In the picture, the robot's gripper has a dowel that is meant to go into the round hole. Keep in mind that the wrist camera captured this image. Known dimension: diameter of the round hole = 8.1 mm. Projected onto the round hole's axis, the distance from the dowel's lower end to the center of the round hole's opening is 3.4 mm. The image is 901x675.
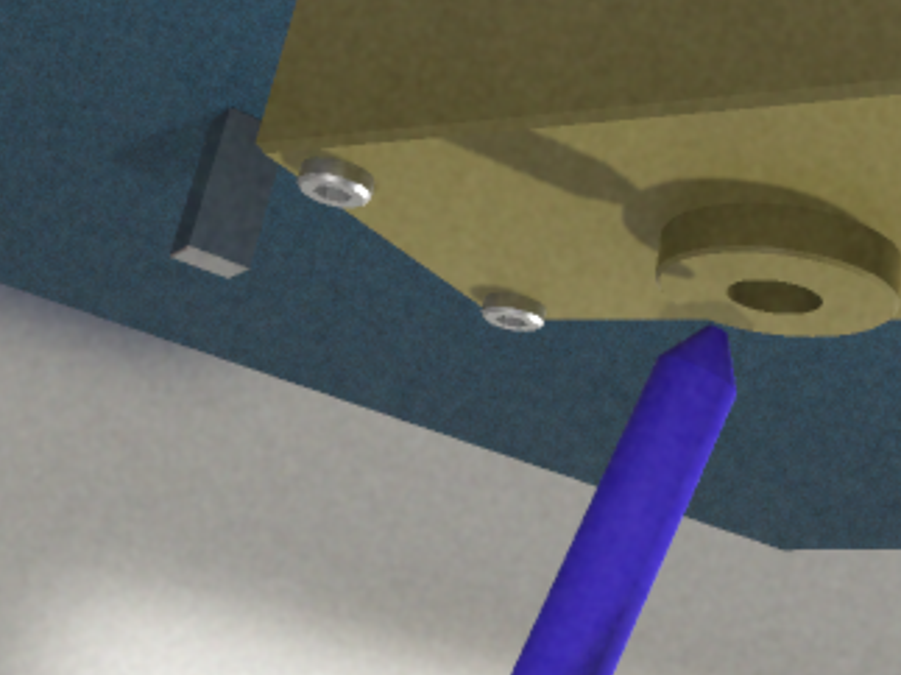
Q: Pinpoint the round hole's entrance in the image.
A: [773, 297]
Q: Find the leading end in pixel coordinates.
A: [717, 329]
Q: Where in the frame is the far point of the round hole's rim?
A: [771, 312]
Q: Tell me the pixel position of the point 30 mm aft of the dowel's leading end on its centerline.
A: [567, 662]
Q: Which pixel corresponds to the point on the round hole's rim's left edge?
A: [726, 291]
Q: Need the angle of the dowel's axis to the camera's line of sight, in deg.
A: 76.3 deg
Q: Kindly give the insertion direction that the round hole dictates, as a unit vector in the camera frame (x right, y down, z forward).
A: [0.19, -0.89, 0.40]
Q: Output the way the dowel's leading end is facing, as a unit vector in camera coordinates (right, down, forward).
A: [0.45, -0.85, 0.27]
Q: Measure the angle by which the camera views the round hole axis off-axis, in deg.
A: 69.9 deg
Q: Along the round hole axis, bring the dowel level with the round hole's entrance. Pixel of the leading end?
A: [721, 292]
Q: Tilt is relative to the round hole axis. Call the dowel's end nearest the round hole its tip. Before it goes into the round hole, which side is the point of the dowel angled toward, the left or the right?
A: It's angled toward the right.
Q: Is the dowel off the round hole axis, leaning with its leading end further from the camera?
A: No
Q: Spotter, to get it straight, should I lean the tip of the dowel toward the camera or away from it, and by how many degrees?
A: Away from the camera, 3.8°
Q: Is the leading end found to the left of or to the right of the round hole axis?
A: Left
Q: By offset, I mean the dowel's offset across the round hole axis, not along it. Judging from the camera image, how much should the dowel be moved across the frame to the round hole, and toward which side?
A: 4.4 mm toward the right
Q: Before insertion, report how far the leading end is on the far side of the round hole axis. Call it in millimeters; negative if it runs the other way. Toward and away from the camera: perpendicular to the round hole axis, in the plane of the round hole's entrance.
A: 0.6
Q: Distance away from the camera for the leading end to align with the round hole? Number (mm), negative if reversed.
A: -0.6
